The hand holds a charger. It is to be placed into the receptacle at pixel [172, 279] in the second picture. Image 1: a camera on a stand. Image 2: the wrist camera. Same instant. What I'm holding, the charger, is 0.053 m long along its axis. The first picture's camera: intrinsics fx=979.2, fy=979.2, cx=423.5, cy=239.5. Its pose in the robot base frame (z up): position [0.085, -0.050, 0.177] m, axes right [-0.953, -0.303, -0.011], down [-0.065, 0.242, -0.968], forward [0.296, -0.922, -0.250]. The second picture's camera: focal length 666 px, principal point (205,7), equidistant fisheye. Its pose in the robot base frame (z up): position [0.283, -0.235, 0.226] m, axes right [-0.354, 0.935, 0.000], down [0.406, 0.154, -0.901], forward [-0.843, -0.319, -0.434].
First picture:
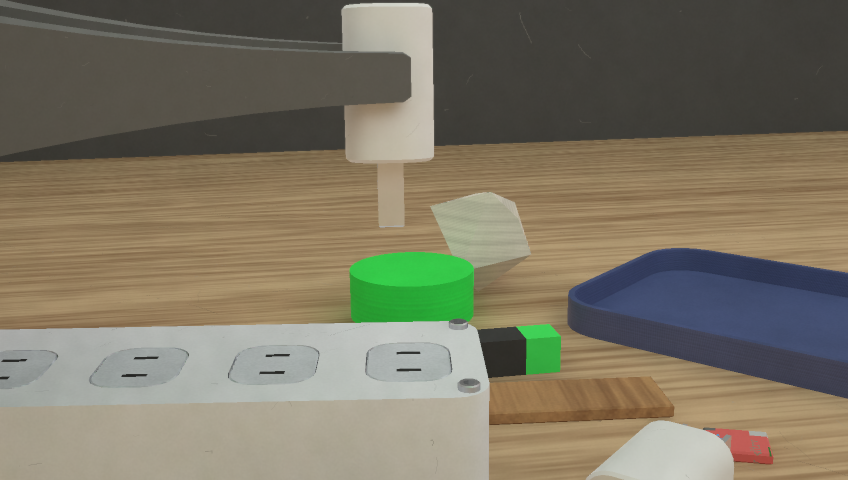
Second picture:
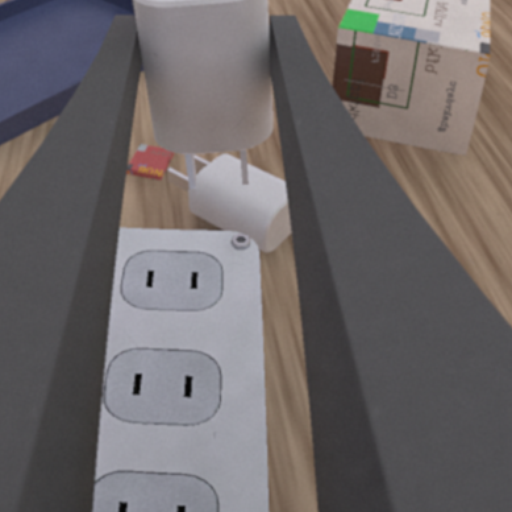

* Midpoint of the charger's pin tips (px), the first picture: (391,223)
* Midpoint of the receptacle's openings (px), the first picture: (408,361)
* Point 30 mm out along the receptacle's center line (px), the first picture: (406,255)
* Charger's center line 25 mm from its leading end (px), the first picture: (389,122)
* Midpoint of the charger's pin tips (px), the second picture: (218,179)
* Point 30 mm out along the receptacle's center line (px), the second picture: (168,204)
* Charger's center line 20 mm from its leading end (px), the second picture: (212,112)
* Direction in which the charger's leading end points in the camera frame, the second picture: [0.09, 0.90, 0.43]
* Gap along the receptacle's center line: 42.2 mm
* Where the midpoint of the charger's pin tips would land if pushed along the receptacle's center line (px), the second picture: (217,290)
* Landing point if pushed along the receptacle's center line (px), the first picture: (394,379)
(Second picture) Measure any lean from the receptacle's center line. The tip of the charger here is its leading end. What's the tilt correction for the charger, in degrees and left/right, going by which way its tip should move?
5° left
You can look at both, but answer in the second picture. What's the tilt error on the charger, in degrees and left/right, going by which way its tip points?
5° right
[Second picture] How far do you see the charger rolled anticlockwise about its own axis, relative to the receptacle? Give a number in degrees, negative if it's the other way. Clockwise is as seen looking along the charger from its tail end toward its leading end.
2
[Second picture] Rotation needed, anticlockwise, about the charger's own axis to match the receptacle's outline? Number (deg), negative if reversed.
-2
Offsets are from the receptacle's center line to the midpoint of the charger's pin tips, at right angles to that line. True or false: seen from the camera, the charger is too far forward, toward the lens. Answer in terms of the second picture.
True
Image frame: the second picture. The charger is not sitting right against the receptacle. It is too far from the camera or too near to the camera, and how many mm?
Too near to the camera, by 4.5 mm.
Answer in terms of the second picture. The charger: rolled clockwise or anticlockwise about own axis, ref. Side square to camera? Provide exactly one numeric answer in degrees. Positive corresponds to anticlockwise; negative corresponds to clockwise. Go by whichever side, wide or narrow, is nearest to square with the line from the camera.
-3
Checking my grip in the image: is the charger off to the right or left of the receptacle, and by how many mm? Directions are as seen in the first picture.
Left, 3.9 mm
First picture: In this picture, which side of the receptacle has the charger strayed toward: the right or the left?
It has strayed toward the left.
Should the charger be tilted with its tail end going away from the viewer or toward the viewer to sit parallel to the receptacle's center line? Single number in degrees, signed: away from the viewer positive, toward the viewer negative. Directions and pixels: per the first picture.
-5
